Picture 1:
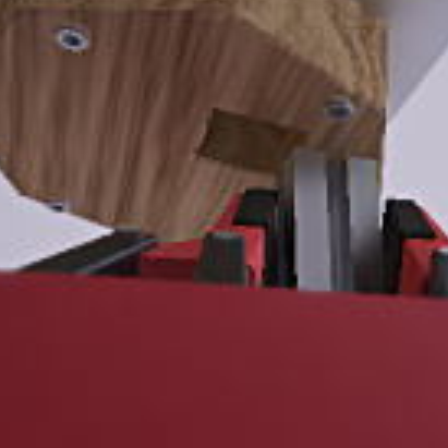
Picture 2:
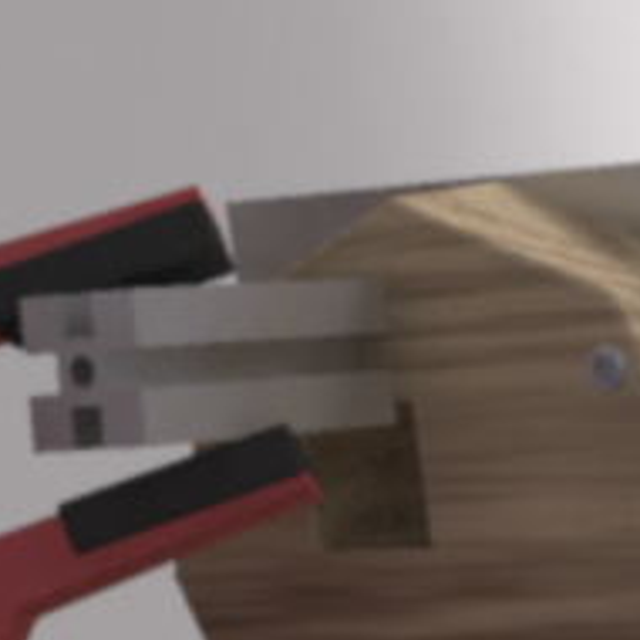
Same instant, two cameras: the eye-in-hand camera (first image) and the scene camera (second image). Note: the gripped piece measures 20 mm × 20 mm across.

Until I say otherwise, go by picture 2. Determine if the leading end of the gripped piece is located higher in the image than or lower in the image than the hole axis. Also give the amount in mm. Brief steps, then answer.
Tip at (335, 354), hole at (362, 479)
Gap along the axis ≈ 2.6 mm
Pushed straight in, it lands at (347, 351)
Its miss has a component of 127.3 px up in the image
Scale that way ≈ 7.23 px/mm
Offset = 127.3 / 7.23 = 17.6 mm
Answer: Higher, 17.6 mm
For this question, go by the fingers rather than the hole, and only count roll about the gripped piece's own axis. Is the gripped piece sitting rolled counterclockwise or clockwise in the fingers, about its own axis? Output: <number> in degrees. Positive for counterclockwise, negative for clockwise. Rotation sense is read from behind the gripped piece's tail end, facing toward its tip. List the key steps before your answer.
Across its tip, its midline runs from (328, 281) to (341, 426)
Square in the fingers, that would run from (313, 286) to (356, 422)
So it's rolled about 17° clockwise
Answer: -17
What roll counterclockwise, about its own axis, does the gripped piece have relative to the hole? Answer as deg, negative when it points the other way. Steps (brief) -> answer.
Across its tip, its midline runs from (328, 281) to (341, 426)
Matched to the hole, that would run from (329, 281) to (341, 426)
So it's rolled about 0°
Answer: 0
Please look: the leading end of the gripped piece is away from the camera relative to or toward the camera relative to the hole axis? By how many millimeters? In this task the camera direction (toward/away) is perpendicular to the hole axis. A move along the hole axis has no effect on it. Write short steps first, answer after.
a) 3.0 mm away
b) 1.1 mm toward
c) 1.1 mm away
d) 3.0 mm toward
Picture 2: tip at (335, 354), hole at (362, 479)
Picture 1: tip at (320, 175), hole at (248, 146)
Let g be the gap along the axis, d the offset away from picture 2's camera, and s the offset downward in picture 2
s ≈ -17.6 mm
In picture 2 it looks -0.8 mm out along the axis: 0.67 g + 0.74 d + 0.02 s = -0.8
In picture 1 it looks 4.5 mm out along the axis: 0.84 g - 0.54 d - 0.04 s = 4.5
Solving: g = 2.6 mm, d = -3.0 mm
Answer: d
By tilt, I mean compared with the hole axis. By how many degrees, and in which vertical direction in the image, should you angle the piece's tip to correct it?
5° up
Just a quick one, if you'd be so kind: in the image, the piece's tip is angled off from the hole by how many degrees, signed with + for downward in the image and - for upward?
+5°
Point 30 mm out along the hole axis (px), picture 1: (236, 266)
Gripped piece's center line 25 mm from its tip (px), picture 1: (325, 273)
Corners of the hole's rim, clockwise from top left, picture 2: (296, 409), (407, 403), (428, 549), (318, 552)
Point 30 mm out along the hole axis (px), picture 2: (213, 516)
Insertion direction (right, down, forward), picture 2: [0.49, -0.20, 0.85]
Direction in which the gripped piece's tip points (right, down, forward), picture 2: [0.50, -0.11, 0.86]
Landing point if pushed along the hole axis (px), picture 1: (321, 165)
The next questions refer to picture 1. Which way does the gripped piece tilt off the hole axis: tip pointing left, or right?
Left
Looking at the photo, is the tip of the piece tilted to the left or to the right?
To the left.
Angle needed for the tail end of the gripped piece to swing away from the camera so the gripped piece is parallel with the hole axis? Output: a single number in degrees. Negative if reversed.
-1
